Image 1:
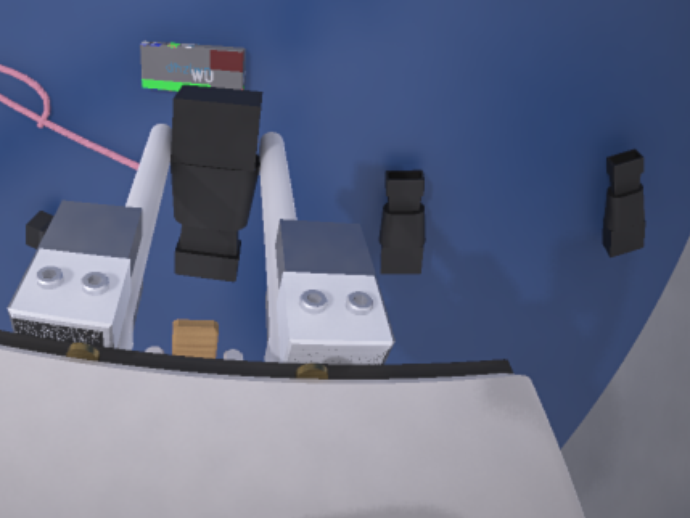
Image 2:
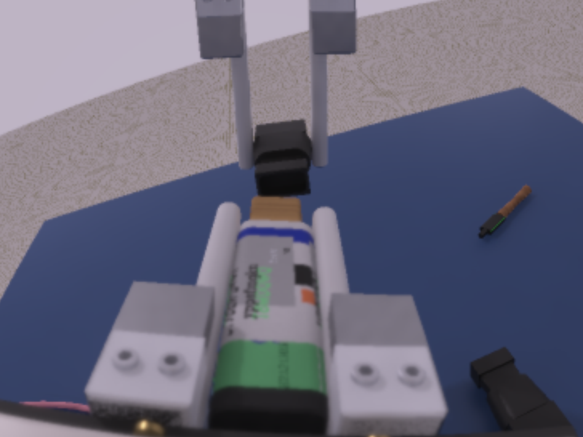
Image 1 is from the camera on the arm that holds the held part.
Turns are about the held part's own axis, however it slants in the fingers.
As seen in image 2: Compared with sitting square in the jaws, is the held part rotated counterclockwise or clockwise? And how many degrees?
Counterclockwise, 5°

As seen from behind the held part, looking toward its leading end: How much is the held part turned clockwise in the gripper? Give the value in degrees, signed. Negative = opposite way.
5
